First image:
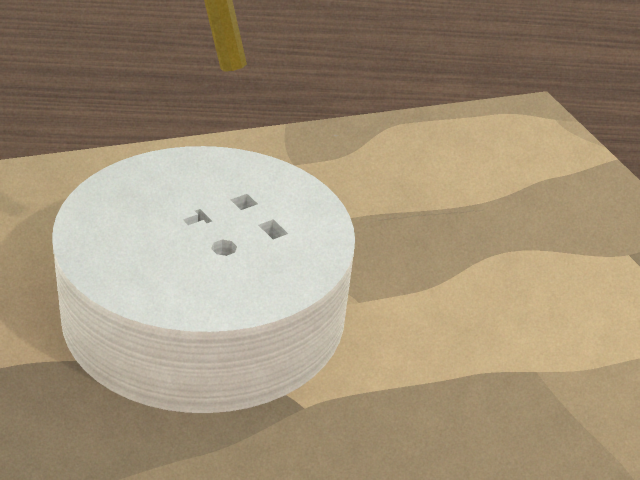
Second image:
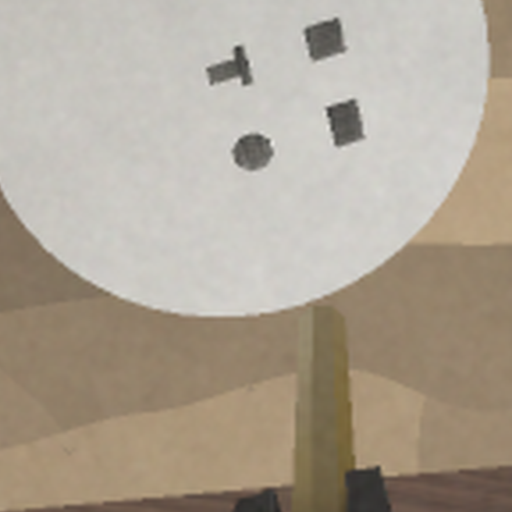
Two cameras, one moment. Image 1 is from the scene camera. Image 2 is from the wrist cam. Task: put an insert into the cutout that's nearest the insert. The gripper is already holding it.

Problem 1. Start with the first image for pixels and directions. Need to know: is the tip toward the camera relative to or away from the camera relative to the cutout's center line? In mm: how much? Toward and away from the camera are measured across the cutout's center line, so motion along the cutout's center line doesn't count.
1.0 mm away

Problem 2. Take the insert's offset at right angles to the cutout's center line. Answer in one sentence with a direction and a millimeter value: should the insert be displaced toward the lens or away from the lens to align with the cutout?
It should be displaced 1.0 mm toward the lens.

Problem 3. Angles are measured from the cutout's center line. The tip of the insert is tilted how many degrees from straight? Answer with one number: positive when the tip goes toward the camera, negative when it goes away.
+10°

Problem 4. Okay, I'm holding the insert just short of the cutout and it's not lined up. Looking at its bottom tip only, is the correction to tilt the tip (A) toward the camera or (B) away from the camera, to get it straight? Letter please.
B

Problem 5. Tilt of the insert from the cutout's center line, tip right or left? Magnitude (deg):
15° right

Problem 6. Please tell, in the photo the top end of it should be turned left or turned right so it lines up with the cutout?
right
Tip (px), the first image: (233, 66)
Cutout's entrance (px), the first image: (224, 247)
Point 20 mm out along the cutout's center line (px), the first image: (225, 193)
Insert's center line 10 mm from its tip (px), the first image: (225, 30)
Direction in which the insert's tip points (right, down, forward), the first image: [0.18, 0.86, 0.48]
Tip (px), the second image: (322, 327)
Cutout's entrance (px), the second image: (252, 152)
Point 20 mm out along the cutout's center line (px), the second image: (269, 201)
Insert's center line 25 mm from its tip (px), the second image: (323, 392)
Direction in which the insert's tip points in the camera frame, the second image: [0.03, -0.34, 0.94]
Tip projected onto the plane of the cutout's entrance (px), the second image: (260, 149)
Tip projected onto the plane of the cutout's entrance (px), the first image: (227, 245)

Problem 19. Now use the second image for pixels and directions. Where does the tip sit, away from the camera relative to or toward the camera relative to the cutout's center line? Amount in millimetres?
0.2 mm toward
